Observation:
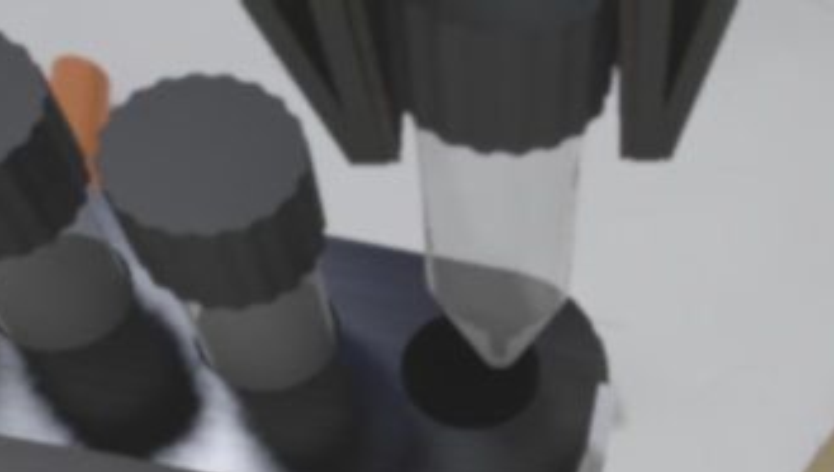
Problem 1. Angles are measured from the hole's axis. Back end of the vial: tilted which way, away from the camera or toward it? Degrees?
Away from the camera, 3°
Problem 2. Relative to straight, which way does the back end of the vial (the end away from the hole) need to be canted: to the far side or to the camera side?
Camera side
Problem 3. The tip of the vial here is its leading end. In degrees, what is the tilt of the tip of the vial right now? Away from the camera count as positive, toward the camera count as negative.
-3°
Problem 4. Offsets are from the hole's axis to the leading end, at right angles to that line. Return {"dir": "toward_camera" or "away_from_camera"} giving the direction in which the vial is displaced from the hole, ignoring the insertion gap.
{"dir": "away_from_camera"}
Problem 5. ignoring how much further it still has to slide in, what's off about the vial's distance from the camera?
it's too far
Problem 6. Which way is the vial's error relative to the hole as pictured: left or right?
Right
